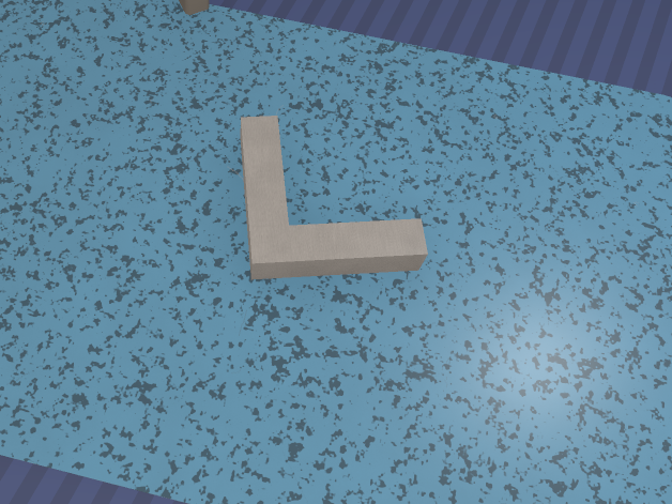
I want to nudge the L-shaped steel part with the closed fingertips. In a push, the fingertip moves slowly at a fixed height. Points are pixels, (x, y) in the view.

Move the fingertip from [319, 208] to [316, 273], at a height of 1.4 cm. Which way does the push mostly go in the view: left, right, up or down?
down

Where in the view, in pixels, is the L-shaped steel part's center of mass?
[303, 218]

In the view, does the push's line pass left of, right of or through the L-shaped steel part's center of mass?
Right of it

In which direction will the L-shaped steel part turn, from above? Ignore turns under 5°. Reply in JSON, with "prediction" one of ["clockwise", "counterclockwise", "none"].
{"prediction": "clockwise"}
